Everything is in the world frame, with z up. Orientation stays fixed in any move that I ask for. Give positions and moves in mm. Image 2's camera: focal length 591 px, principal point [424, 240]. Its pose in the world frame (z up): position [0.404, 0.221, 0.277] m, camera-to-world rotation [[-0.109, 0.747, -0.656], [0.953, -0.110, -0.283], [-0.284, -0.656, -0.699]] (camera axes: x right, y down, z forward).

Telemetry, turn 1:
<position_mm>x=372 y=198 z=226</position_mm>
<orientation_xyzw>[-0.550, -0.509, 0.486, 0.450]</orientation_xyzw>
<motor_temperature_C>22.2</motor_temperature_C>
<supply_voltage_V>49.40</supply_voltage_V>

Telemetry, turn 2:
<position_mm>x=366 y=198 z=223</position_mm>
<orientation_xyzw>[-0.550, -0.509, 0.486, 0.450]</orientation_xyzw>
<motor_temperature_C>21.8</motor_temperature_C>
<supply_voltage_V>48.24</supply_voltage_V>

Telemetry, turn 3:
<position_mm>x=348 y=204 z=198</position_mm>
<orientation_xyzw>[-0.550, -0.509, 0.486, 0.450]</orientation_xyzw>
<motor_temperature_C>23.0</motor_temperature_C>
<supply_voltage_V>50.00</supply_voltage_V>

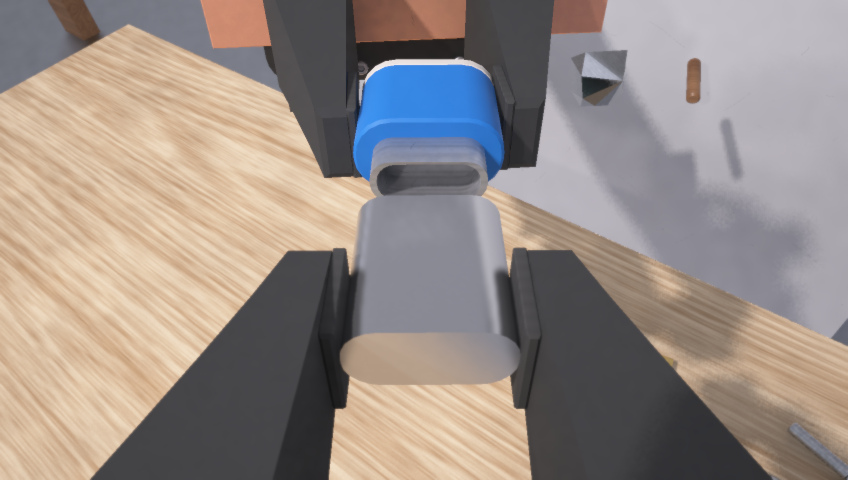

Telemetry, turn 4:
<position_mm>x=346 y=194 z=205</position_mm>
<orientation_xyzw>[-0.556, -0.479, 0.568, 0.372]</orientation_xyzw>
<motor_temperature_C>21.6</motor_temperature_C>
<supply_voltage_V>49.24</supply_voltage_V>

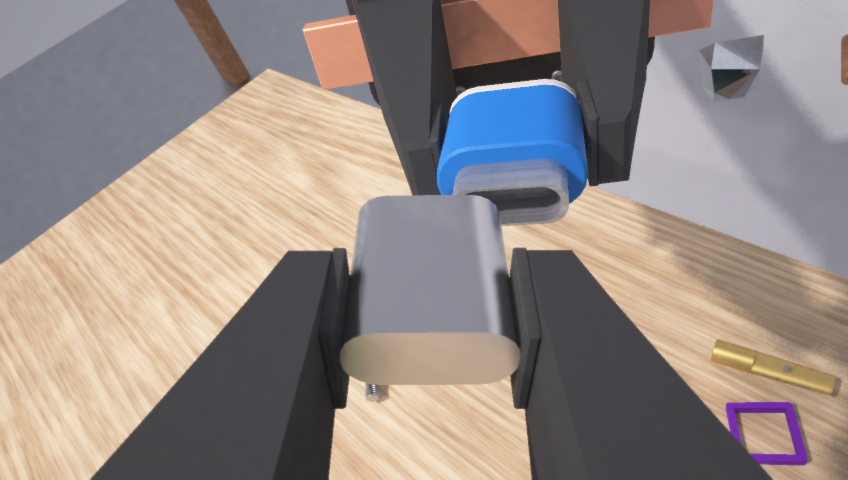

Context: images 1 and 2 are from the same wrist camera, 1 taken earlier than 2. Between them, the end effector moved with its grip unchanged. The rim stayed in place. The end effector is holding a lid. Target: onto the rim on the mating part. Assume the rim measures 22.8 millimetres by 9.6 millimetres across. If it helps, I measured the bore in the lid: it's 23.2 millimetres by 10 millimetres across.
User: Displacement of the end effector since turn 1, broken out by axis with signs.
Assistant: x=-26 y=-4 z=-21
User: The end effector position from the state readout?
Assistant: x=346 y=194 z=205
